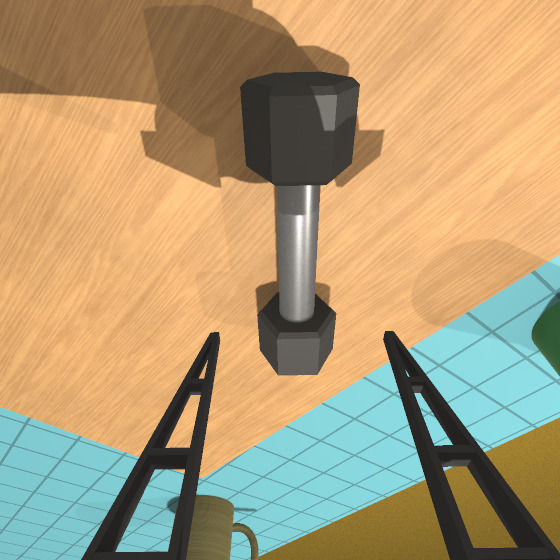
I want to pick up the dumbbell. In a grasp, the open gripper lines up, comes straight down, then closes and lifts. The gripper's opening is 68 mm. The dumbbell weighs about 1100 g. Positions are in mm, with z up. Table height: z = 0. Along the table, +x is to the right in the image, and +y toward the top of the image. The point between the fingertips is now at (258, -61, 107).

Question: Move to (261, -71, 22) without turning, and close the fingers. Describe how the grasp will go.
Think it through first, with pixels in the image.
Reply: Open fingertips: (243, 247) and (353, 246)
Their height above the table: 22 mm
Way in: clear.
The fingers overlap it by 14 mm from their tips.
Width at the pads: 23 mm
Once gripped, the pads press on it head-on.
Weight: about 1100 g
Center of mass: (297, 249), 1 mm horizontally from the middle of where it's gripped
The pads can hold that.
Answer: It's held firmly, and lifts cleanly.

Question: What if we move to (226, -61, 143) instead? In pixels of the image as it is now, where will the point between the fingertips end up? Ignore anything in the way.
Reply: (213, 413)

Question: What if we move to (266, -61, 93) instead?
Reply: (319, 312)

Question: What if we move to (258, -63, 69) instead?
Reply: (298, 282)

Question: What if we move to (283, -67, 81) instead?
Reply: (351, 304)
